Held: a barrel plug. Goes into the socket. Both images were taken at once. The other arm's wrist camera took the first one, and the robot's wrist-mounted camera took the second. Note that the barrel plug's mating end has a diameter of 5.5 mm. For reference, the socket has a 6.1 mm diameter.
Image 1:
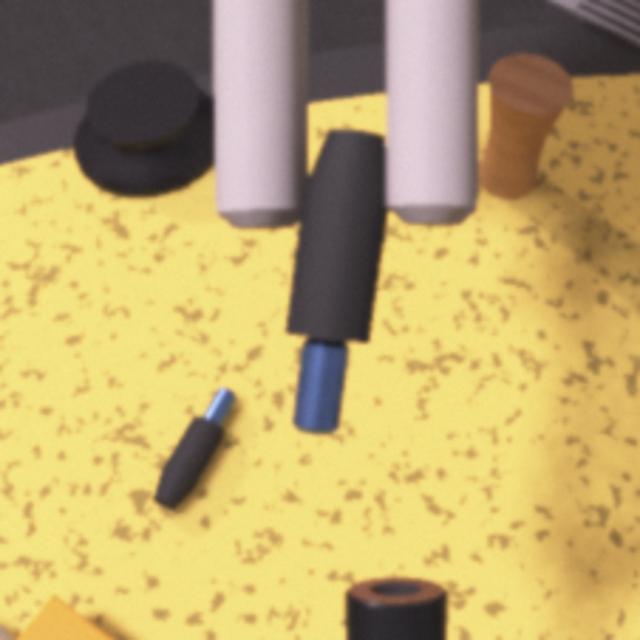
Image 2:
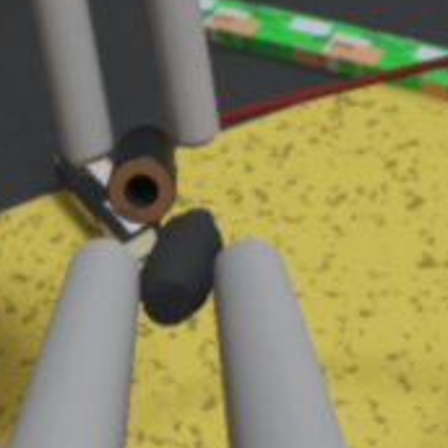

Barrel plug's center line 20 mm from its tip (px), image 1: (337, 260)
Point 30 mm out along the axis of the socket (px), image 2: (134, 238)
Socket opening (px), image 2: (141, 191)
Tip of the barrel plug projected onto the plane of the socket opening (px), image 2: (196, 195)
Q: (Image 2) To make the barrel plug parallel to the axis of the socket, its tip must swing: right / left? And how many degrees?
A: 8 degrees left
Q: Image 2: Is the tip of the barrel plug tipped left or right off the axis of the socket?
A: Right
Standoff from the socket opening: 18 mm
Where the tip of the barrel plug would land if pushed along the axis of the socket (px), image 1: (317, 585)
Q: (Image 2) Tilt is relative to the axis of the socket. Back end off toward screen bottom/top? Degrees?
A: Toward screen bottom, 2°
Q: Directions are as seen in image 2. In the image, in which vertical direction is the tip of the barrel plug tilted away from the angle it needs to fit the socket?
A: Up
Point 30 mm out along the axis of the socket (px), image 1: (396, 330)
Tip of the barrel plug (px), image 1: (314, 432)
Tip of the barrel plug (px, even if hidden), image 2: (199, 222)
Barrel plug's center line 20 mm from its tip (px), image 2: (182, 264)
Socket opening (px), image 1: (396, 589)
